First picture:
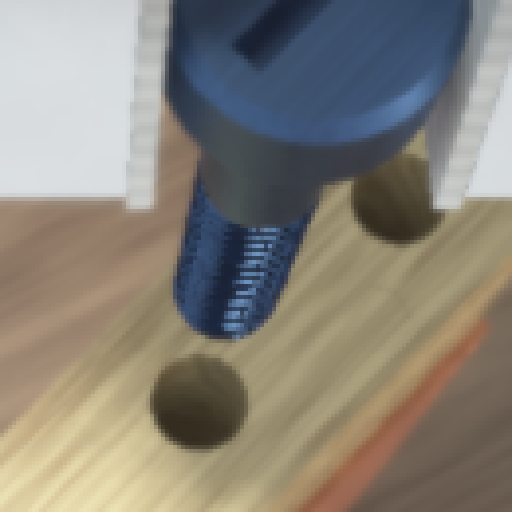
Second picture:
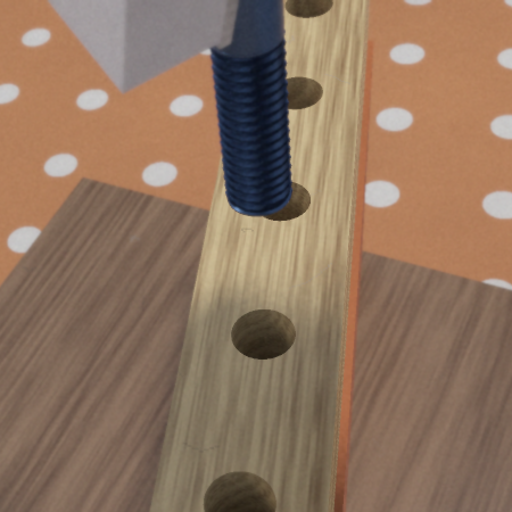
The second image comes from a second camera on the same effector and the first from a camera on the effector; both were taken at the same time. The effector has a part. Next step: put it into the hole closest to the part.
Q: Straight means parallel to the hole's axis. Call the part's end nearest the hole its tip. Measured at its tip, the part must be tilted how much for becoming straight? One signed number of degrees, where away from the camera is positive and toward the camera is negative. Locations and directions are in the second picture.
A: +1.9°

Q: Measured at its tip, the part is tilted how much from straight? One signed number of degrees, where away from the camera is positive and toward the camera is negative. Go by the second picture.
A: -1.9°

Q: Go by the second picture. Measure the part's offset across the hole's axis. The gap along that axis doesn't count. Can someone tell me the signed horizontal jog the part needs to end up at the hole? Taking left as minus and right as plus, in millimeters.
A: -1 mm
